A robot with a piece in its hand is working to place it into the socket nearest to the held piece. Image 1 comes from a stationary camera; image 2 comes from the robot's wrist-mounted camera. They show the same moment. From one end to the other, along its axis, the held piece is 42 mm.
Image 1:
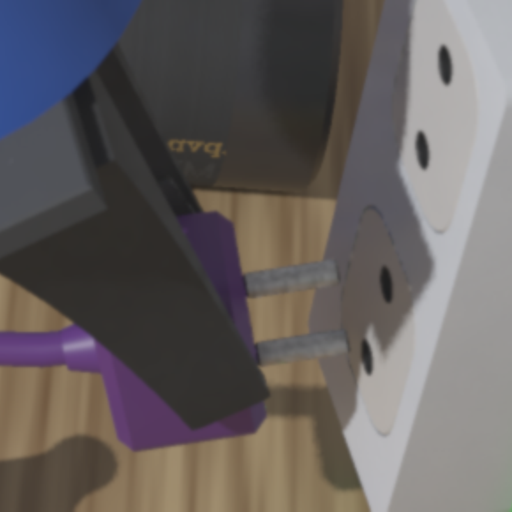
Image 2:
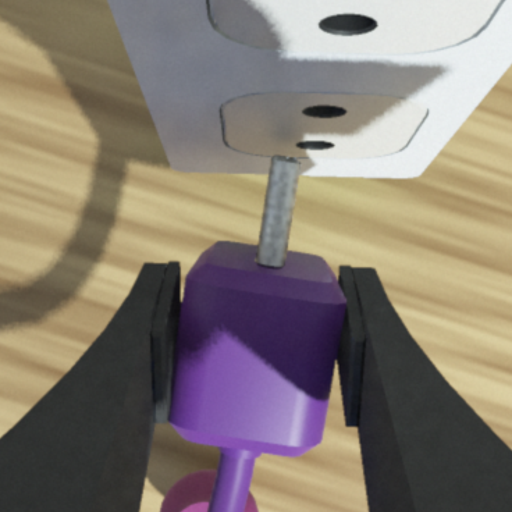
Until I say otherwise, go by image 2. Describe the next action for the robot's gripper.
Tilt the piece's back end 8° right and 14° to the near side, pivoting on its tip. Shift the piece 5.0 mm right and 1.3 mm to the near side. Then slide it straight in.
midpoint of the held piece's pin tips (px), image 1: (343, 306)
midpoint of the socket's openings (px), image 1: (376, 321)
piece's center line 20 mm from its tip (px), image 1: (226, 324)
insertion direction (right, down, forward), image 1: [0.98, -0.08, 0.16]
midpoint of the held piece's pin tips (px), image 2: (286, 157)
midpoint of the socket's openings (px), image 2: (319, 129)
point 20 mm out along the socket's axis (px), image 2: (317, 260)
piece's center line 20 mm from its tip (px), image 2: (265, 285)
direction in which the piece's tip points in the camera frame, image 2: [0.16, -0.97, -0.20]
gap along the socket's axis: 4.0 mm
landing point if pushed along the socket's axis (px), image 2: (286, 131)
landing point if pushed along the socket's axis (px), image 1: (366, 304)
